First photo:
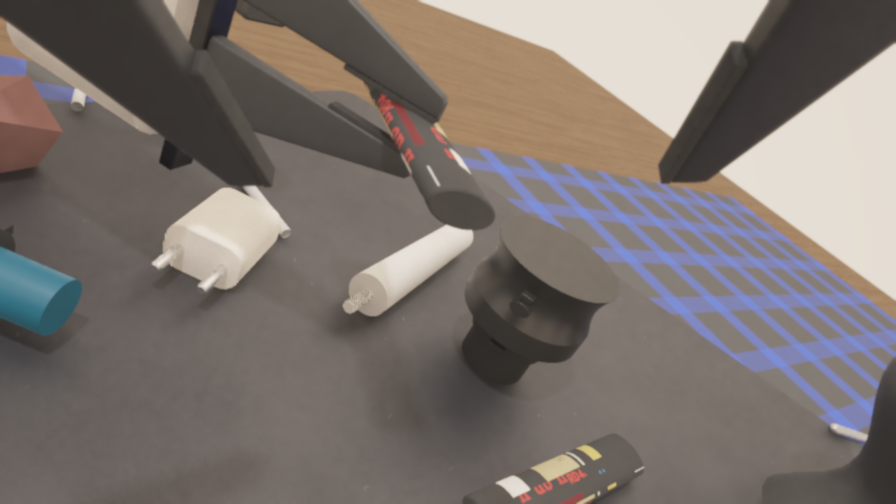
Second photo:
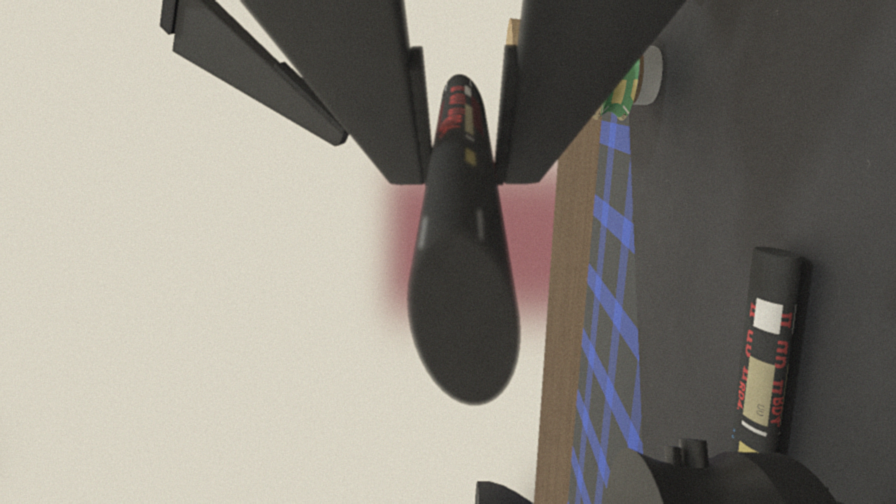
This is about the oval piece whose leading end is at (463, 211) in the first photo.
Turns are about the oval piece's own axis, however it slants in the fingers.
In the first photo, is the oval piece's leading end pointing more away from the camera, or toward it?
toward
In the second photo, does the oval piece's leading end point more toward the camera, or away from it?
away
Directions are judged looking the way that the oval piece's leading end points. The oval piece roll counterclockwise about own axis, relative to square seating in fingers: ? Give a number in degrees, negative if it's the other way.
8
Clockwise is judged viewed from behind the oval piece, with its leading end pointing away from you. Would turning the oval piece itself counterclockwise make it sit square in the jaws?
no
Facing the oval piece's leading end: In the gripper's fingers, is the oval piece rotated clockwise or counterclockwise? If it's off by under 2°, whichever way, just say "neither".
clockwise
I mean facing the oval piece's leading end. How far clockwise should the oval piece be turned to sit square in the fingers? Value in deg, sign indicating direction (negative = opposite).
-8
